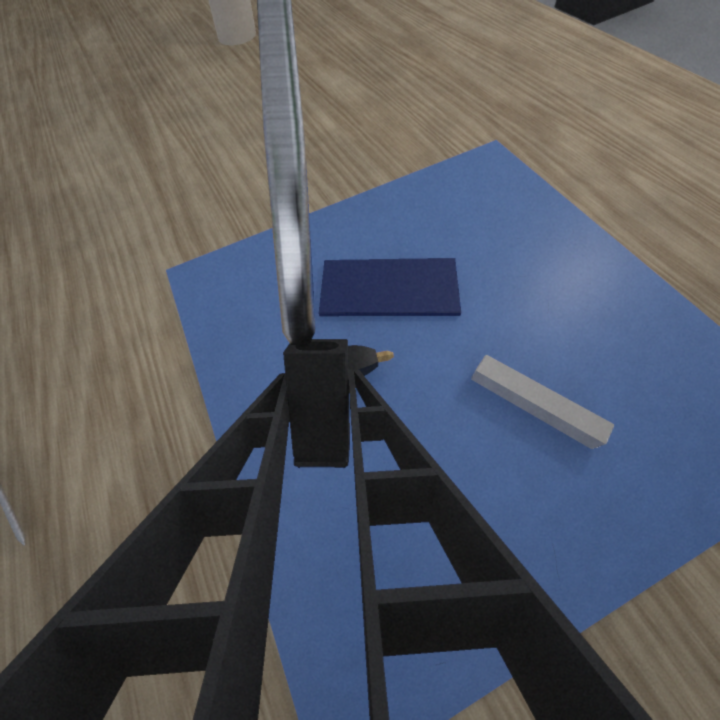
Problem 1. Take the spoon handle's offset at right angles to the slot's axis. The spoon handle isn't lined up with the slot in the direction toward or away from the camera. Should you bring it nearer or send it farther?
Nearer

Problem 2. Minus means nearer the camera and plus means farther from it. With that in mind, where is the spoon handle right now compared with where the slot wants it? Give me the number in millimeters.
+3.1 mm

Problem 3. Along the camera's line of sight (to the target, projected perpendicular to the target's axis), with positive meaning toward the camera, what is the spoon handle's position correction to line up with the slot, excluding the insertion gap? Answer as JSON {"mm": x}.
{"mm": 3.1}

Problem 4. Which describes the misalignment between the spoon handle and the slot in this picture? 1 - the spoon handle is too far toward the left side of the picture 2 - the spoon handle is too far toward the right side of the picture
1
